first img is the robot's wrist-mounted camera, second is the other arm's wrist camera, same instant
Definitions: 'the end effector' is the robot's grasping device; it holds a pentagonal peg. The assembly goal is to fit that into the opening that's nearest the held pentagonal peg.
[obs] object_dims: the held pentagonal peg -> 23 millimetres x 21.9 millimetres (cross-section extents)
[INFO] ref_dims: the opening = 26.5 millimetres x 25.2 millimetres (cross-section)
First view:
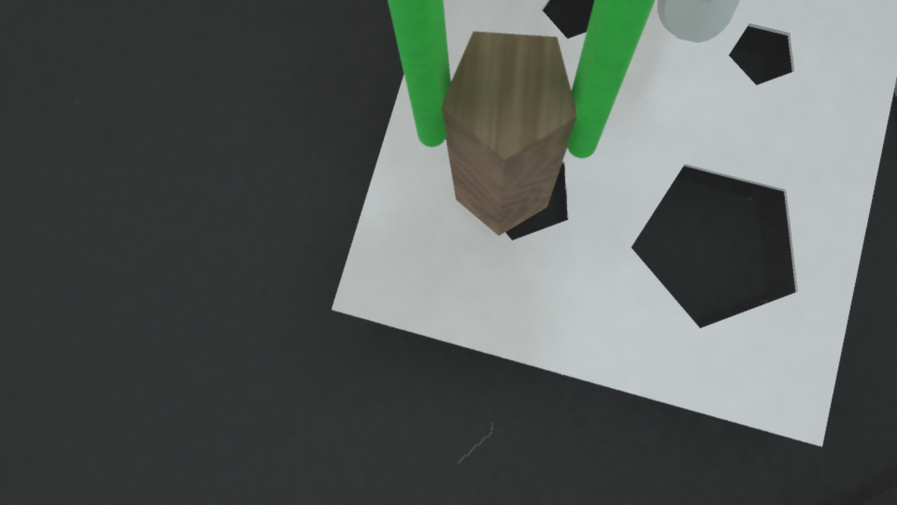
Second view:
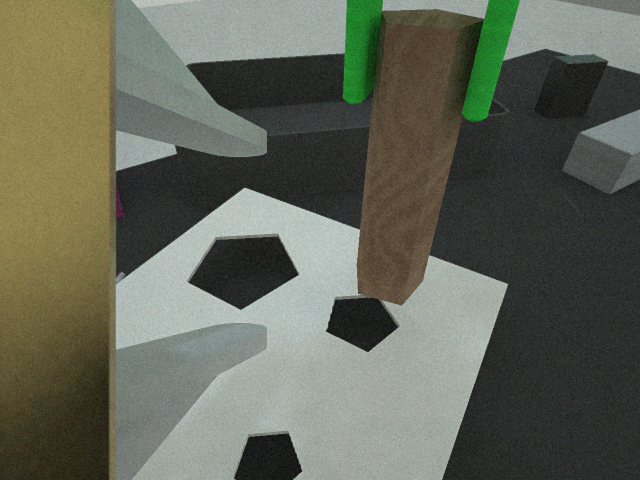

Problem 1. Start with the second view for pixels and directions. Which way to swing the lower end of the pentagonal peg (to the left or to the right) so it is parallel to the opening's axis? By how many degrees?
0 degrees
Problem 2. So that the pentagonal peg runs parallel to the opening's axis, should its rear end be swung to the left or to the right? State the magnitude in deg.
0 degrees
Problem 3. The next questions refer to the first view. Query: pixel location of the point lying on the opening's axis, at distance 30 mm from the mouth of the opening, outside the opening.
[531, 159]
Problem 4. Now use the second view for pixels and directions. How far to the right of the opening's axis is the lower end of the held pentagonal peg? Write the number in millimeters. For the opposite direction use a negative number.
6.9
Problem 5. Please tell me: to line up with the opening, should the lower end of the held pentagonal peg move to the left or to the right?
Left
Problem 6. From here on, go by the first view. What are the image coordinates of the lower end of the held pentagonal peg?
[502, 188]
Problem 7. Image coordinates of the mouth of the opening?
[525, 192]
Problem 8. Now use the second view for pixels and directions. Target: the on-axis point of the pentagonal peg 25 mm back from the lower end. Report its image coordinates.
[396, 218]
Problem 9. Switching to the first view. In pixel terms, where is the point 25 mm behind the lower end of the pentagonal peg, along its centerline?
[504, 165]
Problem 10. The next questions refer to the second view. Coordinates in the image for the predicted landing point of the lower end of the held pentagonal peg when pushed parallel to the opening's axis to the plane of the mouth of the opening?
[381, 314]
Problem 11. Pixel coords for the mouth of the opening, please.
[361, 319]
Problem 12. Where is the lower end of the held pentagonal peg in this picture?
[386, 279]
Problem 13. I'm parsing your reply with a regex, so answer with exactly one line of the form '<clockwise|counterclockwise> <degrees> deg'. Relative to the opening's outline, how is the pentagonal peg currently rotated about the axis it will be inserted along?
counterclockwise 11 deg
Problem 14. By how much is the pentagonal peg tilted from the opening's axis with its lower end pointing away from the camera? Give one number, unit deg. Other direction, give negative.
-3
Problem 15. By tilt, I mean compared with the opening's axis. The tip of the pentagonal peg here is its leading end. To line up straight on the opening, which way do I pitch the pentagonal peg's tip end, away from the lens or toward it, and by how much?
Away from the lens, 3°
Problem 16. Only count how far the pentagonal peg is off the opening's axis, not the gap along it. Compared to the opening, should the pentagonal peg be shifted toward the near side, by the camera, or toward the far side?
Toward the near side, 3.5 mm.
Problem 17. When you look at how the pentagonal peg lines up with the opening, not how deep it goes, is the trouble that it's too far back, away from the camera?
Yes
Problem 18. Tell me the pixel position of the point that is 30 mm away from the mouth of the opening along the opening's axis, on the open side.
[367, 258]
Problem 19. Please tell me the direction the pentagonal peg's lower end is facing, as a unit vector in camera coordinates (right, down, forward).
[-0.02, 0.79, 0.62]
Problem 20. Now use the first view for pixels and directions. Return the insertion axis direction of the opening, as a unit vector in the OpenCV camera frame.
[0.04, 0.20, 0.98]
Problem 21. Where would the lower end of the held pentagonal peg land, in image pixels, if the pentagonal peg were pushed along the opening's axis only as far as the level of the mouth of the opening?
[501, 206]
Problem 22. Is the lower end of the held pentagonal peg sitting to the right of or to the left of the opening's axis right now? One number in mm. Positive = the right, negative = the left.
-6.6
